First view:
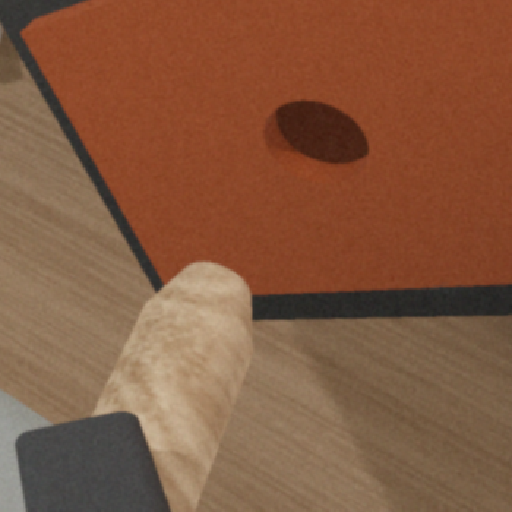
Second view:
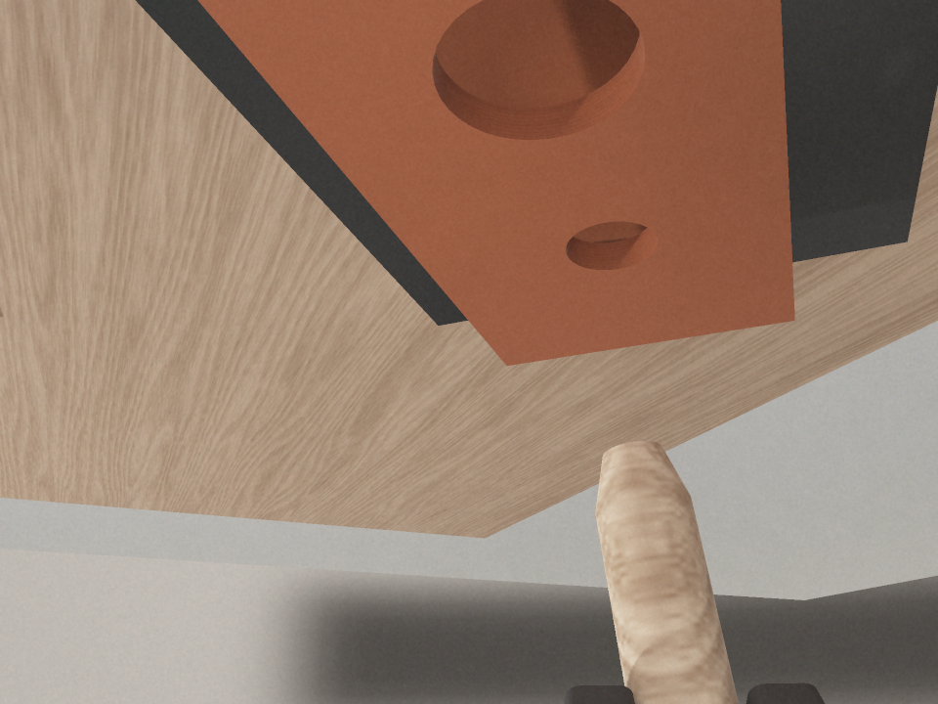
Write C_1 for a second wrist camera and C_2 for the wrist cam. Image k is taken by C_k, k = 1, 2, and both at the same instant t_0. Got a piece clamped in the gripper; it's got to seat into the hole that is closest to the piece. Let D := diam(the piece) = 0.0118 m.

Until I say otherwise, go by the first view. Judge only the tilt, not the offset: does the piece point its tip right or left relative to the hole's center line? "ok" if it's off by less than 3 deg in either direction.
left
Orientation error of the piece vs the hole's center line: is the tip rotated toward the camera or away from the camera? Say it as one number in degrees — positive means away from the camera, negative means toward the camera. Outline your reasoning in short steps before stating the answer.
Tip at (215, 287)
20 mm back along its center line: (154, 429)
If it were straight, that would be at (139, 413)
The difference has a component of 5.1 px away from the camera
At about 5.7 px/mm, that's 5.1 / 5.7 = 0.9 mm
Its tail end leans asin(0.9 / 20) = 3° that way, so its tip points toward the camera
Answer: -3
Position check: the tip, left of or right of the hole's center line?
left
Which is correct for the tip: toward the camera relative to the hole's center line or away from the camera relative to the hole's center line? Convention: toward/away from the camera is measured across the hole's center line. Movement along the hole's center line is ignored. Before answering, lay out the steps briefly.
The first view: tip at (215, 287), hole at (314, 142)
The second view: tip at (632, 452), hole at (611, 246)
Let g be the gap along the axis, d the offset away from the first view's camera, and s the offset to the right in the first view
s ≈ -1.2 mm
In the first view it looks 19.2 mm out along the axis: 0.62 g + 0.78 d + 0.01 s = 19.2
In the second view it looks 0.2 mm across the axis (right is positive): 0.79 d + 0.61 s = 0.2
Solving: g = 29.5 mm, d = 1.2 mm
Answer: away
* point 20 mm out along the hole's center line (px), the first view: (260, 235)
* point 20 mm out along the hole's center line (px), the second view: (623, 378)
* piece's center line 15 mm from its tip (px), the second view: (655, 570)
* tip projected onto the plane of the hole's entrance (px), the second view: (613, 253)
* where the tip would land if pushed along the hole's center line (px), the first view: (301, 144)
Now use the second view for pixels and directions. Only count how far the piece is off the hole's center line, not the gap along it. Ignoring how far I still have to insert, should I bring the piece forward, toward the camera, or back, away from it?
I should bring it forward.
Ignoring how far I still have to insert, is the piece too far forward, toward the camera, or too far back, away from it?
It's too far back.
